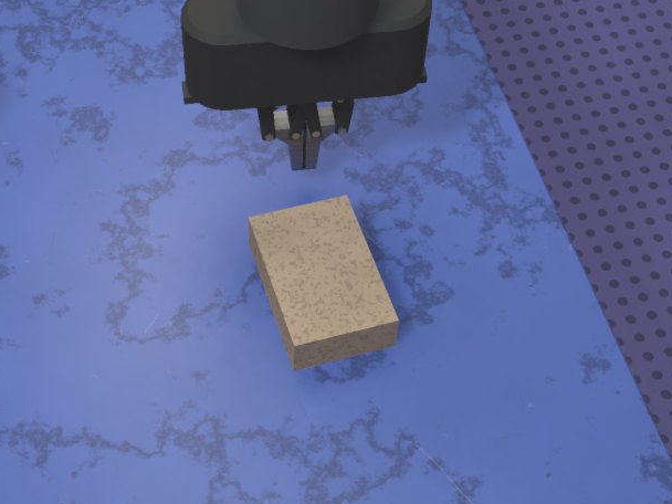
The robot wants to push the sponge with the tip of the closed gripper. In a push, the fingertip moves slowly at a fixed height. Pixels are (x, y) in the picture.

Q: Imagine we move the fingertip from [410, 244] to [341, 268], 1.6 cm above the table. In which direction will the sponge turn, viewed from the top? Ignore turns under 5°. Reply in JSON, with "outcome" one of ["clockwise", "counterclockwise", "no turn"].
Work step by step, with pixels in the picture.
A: In the picture, it goes mostly left.
The center of mass is at [320, 280].
The push's line passes through the center of mass.
Pushing left, through the center of mass, slides it with almost no turn.
Answer: {"outcome": "no turn"}
